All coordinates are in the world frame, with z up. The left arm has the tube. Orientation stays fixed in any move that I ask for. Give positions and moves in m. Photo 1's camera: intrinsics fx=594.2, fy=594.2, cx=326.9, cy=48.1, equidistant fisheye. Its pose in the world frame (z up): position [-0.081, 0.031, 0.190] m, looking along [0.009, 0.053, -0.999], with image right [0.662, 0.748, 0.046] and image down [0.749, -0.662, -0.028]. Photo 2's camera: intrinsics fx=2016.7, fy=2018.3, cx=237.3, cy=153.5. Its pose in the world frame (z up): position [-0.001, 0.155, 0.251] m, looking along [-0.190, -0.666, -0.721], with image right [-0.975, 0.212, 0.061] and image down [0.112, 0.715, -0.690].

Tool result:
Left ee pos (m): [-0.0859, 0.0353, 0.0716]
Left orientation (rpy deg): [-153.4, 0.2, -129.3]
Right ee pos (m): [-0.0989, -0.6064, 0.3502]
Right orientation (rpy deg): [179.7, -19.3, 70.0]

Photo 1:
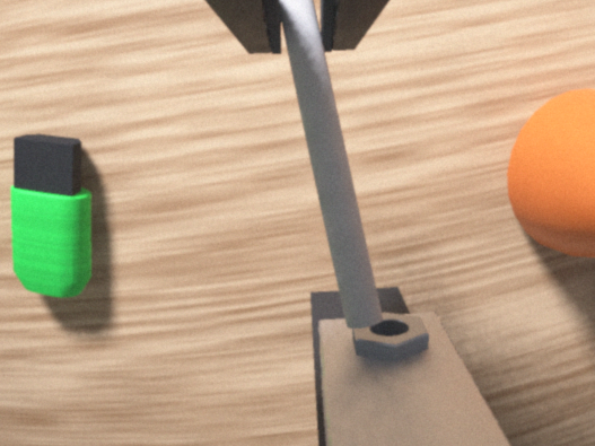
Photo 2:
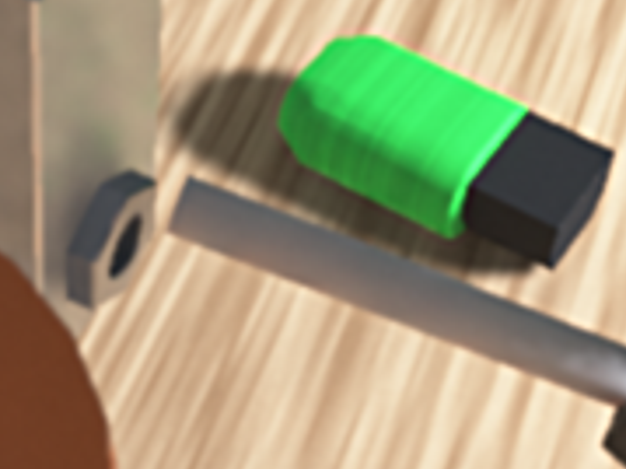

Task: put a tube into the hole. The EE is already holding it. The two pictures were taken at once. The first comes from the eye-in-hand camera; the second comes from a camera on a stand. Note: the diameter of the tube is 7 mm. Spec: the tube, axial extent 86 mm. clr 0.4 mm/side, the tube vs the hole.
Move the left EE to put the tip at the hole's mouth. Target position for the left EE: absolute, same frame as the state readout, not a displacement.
[-0.0799, 0.0373, 0.0678]

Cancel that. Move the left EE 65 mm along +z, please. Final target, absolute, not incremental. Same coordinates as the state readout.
[-0.0859, 0.0353, 0.1366]
